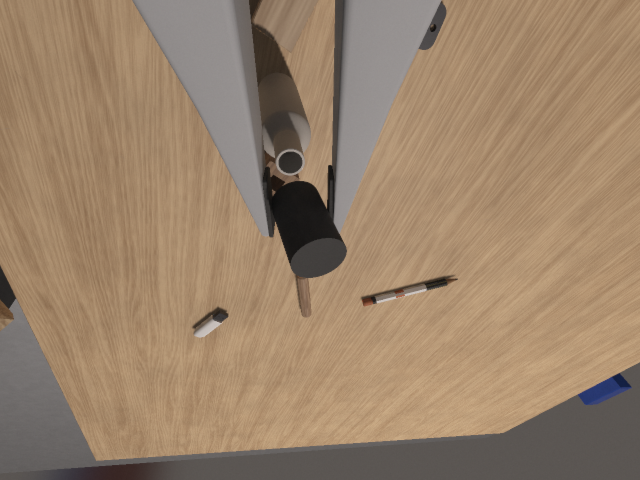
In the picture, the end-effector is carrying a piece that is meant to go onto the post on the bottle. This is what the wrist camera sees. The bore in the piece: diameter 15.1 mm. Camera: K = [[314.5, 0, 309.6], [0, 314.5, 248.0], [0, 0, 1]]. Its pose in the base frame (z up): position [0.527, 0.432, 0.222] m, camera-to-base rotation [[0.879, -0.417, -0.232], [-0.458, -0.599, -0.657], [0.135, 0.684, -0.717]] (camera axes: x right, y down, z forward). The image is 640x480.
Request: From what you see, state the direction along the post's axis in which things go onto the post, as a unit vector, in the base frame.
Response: [0.00, 0.00, -1.00]

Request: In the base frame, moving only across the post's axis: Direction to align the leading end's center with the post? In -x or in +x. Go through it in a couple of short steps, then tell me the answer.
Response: Move right ≈ 1.0 mm, along [0.93, -0.35, 0.00]
Move away from the camera ≈ -0.4 mm, along [-0.35, -0.93, 0.00]
x: 1.0 × 0.93 + -0.4 × -0.35 = 1.1 mm
So: +x

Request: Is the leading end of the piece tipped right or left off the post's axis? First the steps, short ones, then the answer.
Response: Leading end at (295, 201)
30 mm back along its center line: (318, 258)
If it were straight, that would be at (304, 255)
The difference has a component of 13.7 px right
At about 3.1 px/mm, that's 13.7 / 3.1 = 4.4 mm
Its rear end leans asin(4.4 / 30) = 8° that way, so its leading end points left
So: left

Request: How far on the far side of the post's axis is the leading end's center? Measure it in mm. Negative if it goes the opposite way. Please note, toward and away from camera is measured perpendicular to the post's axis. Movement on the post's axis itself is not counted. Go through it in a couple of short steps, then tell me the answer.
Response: Leading end at (295, 201), post at (290, 162)
Gap along the axis ≈ 29.4 mm
Pushed straight on, it lands at (288, 163)
Its miss has a component of 0.8 px away from the camera
Scale that way ≈ 2.01 px/mm
Offset = 0.8 / 2.01 = 0.4 mm
So: 0.4

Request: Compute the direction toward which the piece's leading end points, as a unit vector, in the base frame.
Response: [-0.10, 0.15, -0.98]

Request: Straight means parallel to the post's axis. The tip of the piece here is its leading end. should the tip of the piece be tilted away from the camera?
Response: yes

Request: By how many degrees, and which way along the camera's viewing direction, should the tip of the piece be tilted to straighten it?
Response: 6° away from the camera

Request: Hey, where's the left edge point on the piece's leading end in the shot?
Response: (271, 208)

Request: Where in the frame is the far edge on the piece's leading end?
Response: (297, 218)

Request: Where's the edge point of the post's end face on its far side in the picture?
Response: (292, 175)

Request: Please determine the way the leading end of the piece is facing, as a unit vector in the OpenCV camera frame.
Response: [-0.29, -0.72, 0.63]

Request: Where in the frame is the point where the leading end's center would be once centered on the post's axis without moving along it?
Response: (297, 199)
